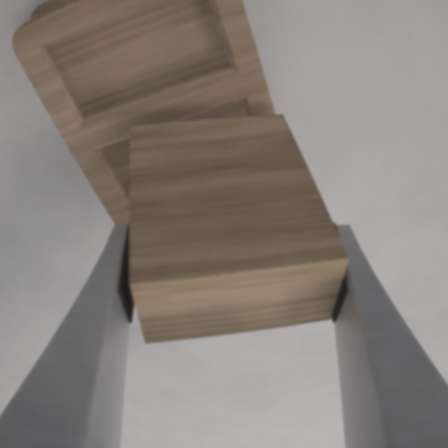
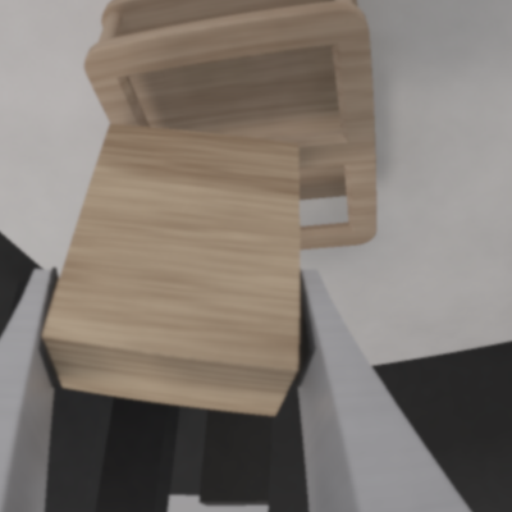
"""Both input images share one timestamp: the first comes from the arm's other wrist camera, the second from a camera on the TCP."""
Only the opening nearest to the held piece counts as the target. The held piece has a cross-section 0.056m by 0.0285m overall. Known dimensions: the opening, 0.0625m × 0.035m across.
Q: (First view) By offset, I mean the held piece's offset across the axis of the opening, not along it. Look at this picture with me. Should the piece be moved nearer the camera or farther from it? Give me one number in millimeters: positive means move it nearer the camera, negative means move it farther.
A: -12 mm

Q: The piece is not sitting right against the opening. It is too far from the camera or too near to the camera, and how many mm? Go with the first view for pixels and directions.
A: Too near to the camera, by 12 mm.

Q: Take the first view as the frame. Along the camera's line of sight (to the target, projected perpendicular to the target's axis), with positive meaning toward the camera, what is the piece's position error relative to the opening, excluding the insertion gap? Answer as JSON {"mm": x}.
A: {"mm": 12}

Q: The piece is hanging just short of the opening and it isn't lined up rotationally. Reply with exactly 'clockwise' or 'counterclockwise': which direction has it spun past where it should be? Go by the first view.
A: clockwise

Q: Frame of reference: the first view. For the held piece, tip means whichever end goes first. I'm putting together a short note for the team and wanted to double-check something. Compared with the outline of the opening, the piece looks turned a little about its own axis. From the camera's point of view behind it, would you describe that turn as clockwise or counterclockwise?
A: Clockwise

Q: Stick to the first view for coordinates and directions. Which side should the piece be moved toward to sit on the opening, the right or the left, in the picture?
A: left

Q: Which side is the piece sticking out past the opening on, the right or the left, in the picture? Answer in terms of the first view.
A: right

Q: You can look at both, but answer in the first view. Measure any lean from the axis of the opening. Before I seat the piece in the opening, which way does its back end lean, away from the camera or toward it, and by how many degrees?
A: Away from the camera, by 2.2 degrees.

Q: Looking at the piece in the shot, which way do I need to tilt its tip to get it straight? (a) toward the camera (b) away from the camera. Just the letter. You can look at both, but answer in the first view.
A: b

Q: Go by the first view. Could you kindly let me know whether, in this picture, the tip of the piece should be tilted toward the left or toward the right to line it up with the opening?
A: The tip should be tilted toward the right.
